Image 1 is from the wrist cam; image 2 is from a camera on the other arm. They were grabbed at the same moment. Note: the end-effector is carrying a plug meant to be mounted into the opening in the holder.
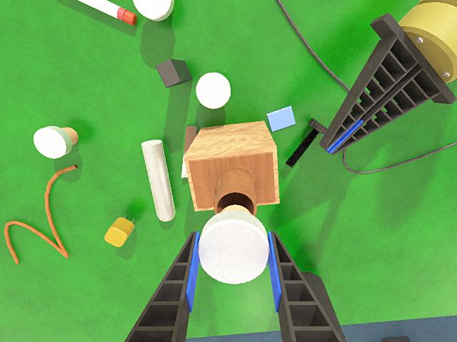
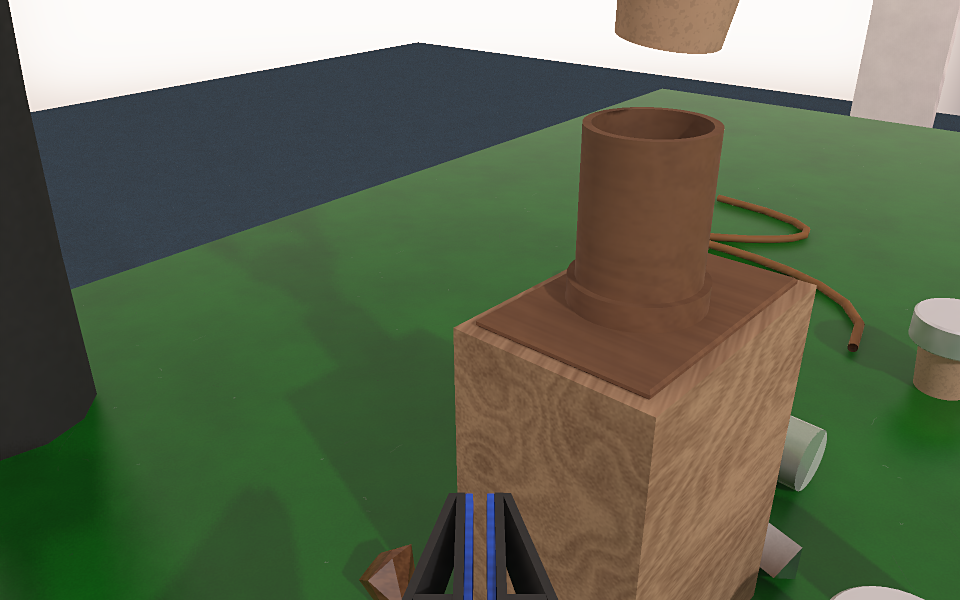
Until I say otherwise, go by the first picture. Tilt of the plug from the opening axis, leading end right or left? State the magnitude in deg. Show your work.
Leading end at [235, 221]
30 mm back along its center line: [233, 245]
If it were straight, that would be at [234, 251]
The difference has a component of 1.1 px left
At about 1.79 px/mm, that's 1.1 / 1.79 = 0.6 mm
Its rear end leans asin(0.6 / 30) = 1° that way, so its leading end points right
Answer: right, 1 degree
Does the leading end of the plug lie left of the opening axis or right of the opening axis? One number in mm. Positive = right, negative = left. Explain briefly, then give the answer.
Leading end at [235, 221], opening at [235, 209]
Gap along the axis ≈ 19.0 mm
Pushed straight in, it lands at [235, 206]
Its miss has a component of 0.2 px right
Scale that way ≈ 1.34 px/mm
Offset = 0.2 / 1.34 = 0.1 mm
Answer: 0.1
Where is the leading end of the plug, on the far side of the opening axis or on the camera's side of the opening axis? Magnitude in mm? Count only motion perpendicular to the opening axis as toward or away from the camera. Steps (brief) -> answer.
The first picture: leading end at [235, 221], opening at [235, 209]
The second picture: leading end at [667, 38], opening at [652, 123]
Let g be the gap along the axis, d the offset away from the first picture's camera, and s the offset to the right in the first picture
s ≈ 0.2 mm
In the first picture it looks 8.1 mm out along the axis: 0.52 g + 0.85 d = 8.1
In the second picture it looks 18.1 mm out along the axis: 0.97 g + 0.15 d - 0.19 s = 18.1
Solving: g = 19.0 mm, d = -2.1 mm
Answer: camera's side, 2.1 mm
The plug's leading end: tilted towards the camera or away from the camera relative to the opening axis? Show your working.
If it were straight, the plug would be seen about 34° from end-on
It's seen about 26° from end-on
Its rear end leans 34 - 26 = 8° towards the camera, so its leading end points away from the camera
Answer: away
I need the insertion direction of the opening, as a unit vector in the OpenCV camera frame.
[0.02, -0.39, 0.92]
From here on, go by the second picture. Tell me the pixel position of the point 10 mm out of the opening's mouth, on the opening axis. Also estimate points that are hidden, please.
[656, 78]
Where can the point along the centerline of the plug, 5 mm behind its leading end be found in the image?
[673, 14]
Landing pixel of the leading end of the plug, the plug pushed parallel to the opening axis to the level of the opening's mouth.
[659, 125]
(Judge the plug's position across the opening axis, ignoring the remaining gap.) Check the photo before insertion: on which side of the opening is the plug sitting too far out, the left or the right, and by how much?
The right, 1.6 mm
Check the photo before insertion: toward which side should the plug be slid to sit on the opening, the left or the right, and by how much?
The left, 1.6 mm
